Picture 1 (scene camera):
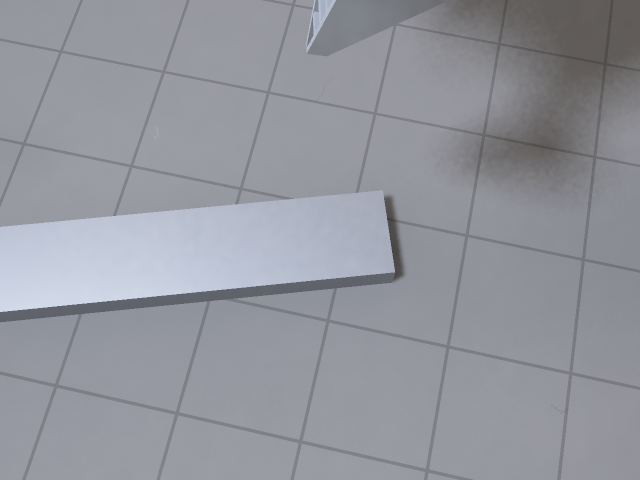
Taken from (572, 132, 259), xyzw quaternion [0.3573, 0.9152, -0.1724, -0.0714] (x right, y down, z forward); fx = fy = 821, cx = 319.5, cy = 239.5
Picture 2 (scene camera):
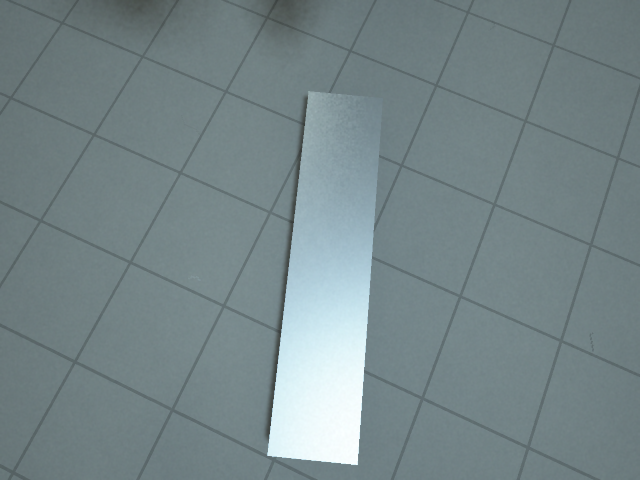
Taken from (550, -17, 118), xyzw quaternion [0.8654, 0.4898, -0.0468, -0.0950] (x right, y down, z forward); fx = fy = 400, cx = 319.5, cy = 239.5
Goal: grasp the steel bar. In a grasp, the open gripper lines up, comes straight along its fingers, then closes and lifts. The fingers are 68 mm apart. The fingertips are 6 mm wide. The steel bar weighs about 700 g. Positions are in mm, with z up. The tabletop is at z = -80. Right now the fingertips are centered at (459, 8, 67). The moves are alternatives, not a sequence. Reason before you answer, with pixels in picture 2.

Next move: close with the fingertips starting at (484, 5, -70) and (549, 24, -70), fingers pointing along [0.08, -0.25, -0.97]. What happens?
Open fingertips: (284, 186) and (389, 279)
Their height above the table: 10 mm
Way in: clear.
The fingers overlap it by 5 mm from their tips.
They meet a corner or a slope.
That's too steep for friction to hold.
Answer: It slips out of the fingers as they lift.

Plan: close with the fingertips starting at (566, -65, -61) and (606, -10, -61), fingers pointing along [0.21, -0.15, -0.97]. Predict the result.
Open fingertips: (235, 420) and (398, 437)
Their height above the table: 19 mm
Way in: clear.
Between the pads: nothing. They close 5 mm short of it.
Answer: The fingers miss it, and close on air.

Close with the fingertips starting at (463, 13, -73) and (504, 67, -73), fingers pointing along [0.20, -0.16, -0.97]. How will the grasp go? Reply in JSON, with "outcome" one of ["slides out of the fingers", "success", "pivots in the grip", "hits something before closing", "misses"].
Open fingertips: (277, 146) and (409, 161)
Their height above the table: 7 mm
Way in: clear.
The fingers overlap it by 7 mm from their tips.
Width at the pads: 37 mm
Once gripped, the pads press on it head-on.
Weight: about 700 g
Center of mass: (330, 262)
That's more twist than the pads can resist.
Answer: {"outcome": "pivots in the grip"}
